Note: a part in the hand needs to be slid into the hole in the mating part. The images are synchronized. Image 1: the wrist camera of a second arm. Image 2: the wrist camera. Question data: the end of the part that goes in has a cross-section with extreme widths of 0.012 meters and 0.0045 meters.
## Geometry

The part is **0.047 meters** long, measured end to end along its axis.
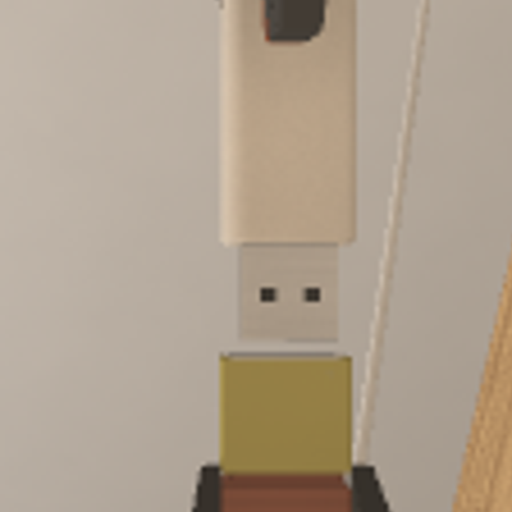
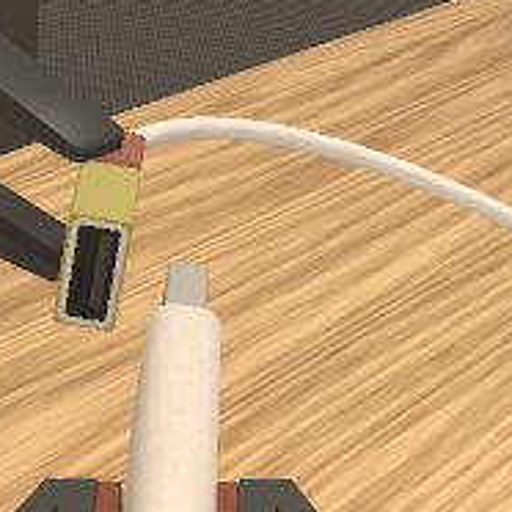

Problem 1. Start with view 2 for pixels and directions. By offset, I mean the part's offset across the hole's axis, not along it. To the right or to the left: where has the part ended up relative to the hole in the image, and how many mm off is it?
To the right, 10 mm
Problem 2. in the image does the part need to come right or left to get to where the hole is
left
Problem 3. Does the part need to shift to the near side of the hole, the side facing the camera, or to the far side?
near
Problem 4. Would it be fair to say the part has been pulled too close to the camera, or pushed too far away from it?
pushed
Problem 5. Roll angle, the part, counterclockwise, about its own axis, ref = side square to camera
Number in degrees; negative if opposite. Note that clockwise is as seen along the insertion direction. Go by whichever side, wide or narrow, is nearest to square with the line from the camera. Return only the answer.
-5.2
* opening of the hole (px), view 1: [283, 356]
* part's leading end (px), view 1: [288, 340]
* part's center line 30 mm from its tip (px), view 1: [288, 100]
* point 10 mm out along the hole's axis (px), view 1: [283, 269]
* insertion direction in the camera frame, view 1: [0.00, 1.00, -0.01]
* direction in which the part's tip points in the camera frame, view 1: [0.00, 1.00, -0.01]
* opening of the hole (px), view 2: [92, 273]
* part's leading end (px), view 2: [180, 307]
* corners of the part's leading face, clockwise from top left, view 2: [169, 259], [209, 265], [192, 353], [153, 348]
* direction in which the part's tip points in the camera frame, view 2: [0.01, -0.49, 0.87]
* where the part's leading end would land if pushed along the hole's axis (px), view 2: [181, 301]
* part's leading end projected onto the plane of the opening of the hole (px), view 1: [288, 351]
